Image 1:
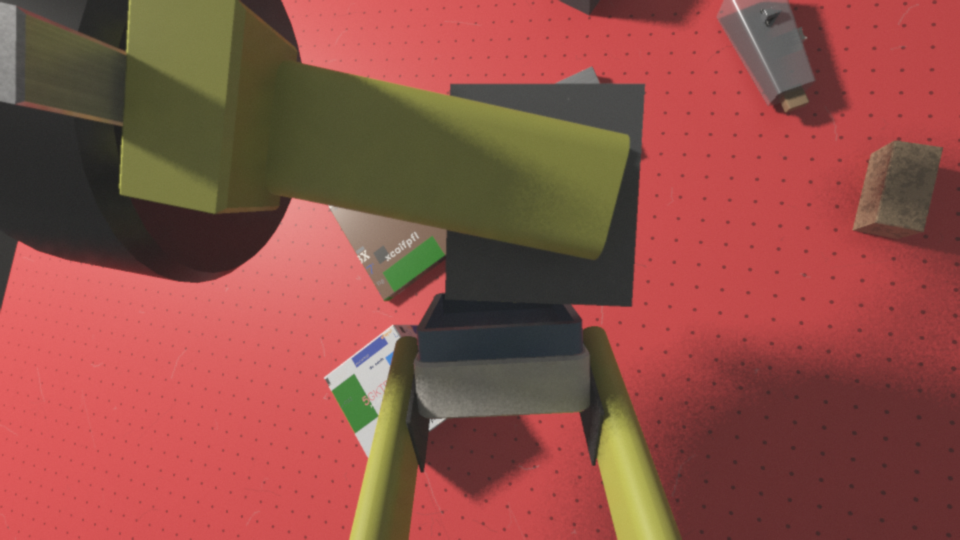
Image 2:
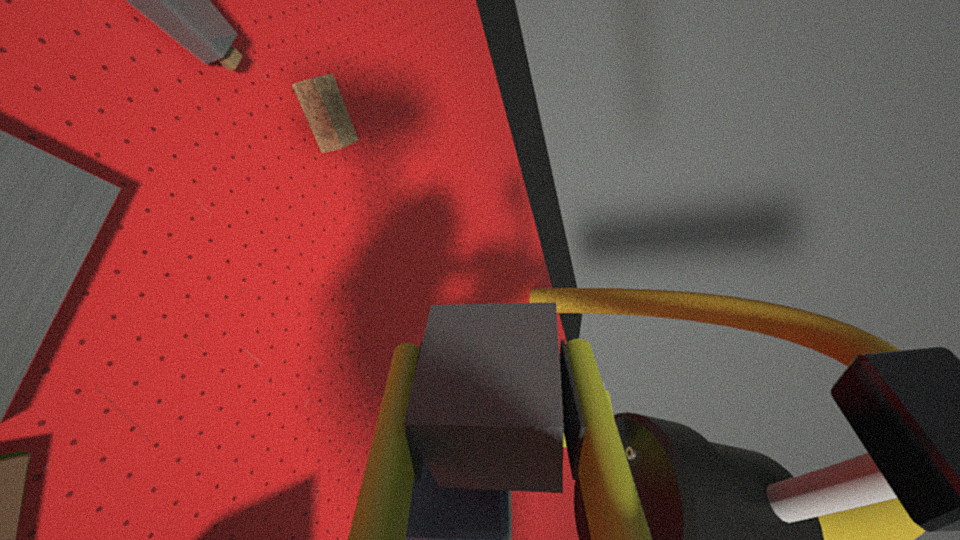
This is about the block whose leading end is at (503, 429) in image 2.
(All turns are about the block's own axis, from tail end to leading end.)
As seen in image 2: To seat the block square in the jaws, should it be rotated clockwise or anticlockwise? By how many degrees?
5.3 deg anticlockwise
